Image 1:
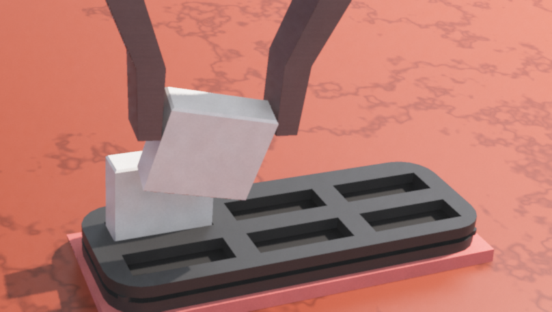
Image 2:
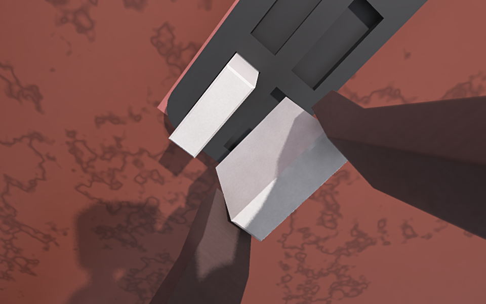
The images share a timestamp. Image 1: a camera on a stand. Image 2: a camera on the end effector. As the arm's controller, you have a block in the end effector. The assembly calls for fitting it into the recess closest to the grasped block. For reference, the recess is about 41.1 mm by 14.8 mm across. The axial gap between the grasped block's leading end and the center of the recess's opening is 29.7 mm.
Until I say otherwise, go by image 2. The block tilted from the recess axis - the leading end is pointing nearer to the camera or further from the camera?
further
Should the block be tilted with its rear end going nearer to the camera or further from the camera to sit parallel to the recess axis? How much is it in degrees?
further, 2.0 degrees
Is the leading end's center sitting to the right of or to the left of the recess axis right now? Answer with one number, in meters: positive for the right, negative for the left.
0.001
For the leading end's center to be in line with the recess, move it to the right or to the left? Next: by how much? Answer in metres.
left, 0.001 m
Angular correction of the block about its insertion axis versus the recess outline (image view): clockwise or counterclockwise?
counterclockwise
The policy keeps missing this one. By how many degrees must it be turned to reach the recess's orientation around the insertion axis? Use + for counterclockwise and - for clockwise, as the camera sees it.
6.1°
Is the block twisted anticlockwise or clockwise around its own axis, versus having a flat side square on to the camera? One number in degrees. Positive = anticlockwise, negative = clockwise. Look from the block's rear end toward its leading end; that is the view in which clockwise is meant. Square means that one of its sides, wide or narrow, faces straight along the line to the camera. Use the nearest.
11.5
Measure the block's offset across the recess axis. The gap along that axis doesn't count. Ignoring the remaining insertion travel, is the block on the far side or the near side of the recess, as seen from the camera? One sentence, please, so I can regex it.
It is on the near side.
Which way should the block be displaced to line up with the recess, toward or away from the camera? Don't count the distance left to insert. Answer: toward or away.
away
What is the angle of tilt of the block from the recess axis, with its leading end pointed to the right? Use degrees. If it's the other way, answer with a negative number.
-17.3
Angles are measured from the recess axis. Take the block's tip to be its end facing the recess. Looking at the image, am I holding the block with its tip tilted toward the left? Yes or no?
Yes
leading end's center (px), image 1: [191, 185]
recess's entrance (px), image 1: [179, 256]
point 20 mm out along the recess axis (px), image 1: [180, 211]
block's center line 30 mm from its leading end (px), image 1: [215, 121]
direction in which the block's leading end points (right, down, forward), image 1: [-0.33, 0.77, 0.55]
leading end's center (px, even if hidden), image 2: [260, 142]
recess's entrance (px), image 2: [259, 127]
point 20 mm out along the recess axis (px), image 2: [257, 142]
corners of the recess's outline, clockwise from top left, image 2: [276, 86], [299, 106], [245, 163], [223, 146]
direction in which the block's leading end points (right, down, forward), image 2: [-0.22, -0.40, 0.89]
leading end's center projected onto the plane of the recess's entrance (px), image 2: [263, 118]
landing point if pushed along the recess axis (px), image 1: [188, 252]
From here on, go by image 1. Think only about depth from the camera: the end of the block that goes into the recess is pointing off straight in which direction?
Away from the camera
